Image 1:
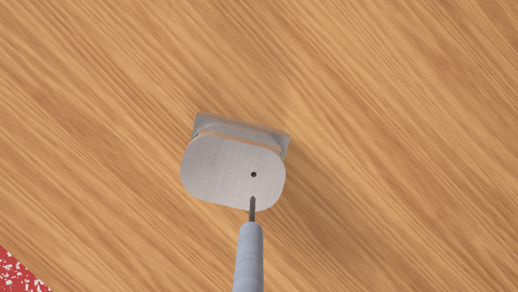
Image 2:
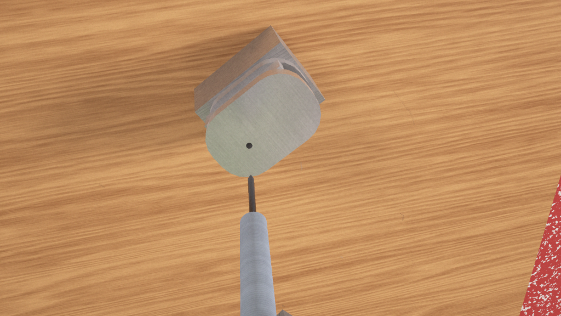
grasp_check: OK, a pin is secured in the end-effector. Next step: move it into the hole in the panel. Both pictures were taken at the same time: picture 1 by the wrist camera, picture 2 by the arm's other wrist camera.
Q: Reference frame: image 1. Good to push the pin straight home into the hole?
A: Yes. It's lined up and straight, so push it straight in.

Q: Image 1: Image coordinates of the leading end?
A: x=253, y=196

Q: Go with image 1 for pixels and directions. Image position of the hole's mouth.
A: x=253, y=174

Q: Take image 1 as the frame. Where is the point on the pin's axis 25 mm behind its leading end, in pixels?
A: x=251, y=228

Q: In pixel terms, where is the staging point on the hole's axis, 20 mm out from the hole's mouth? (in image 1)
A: x=253, y=193

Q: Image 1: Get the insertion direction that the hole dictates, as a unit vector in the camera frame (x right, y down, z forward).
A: [0.00, -0.27, 0.96]

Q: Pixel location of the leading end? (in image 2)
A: x=250, y=175

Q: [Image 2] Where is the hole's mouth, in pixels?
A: x=249, y=145

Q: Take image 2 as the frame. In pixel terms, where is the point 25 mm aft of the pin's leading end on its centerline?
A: x=253, y=217

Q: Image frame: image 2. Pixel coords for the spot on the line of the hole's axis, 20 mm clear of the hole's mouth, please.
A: x=250, y=170

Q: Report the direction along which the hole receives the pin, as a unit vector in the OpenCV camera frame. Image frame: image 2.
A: [-0.08, -0.42, 0.91]

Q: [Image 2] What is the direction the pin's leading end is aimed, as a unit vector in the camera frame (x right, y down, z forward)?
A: [-0.09, -0.41, 0.91]

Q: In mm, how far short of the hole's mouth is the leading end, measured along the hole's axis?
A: 23.1 mm

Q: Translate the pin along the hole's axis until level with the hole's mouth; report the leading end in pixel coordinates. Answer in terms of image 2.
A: x=249, y=146

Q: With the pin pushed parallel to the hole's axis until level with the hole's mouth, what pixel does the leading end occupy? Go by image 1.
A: x=253, y=174
